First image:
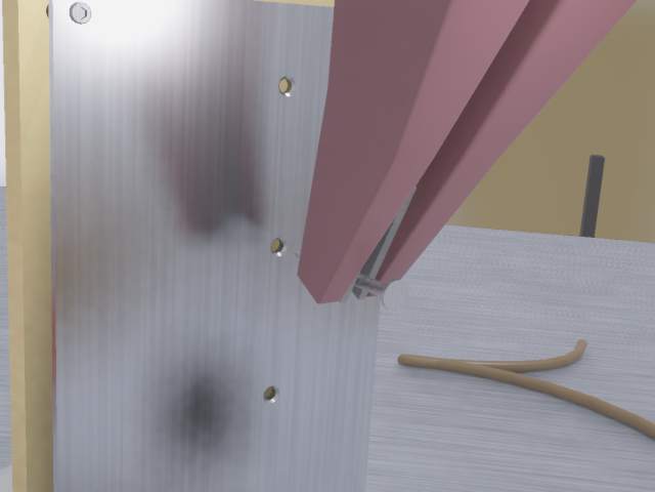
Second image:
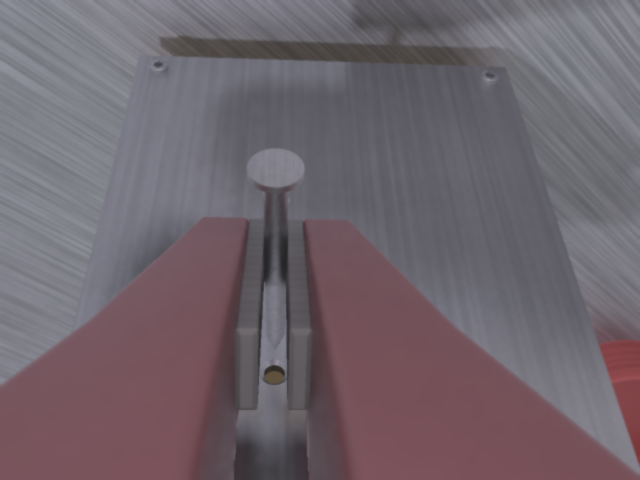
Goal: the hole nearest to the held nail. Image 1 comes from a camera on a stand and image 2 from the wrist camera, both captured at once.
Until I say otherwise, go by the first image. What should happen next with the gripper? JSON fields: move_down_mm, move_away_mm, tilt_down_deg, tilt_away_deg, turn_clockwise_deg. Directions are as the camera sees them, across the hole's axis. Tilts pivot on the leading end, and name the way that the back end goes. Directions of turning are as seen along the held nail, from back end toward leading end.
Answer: {"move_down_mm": 0.0, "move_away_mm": 0.0, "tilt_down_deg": 0, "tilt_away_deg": 0, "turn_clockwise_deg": 0}
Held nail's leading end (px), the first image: x=294, y=253
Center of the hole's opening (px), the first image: x=278, y=246
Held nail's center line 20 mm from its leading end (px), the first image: x=342, y=273
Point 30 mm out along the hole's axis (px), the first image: x=349, y=276
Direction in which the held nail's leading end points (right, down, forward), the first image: [-0.58, -0.22, 0.78]
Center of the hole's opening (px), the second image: x=274, y=372
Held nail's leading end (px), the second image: x=275, y=348
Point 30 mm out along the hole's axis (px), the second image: x=276, y=256
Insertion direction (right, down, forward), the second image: [-0.06, 0.66, 0.75]
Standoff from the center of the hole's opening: 7.2 mm
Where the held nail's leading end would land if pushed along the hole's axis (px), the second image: x=274, y=372
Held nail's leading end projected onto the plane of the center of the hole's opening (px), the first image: x=278, y=246
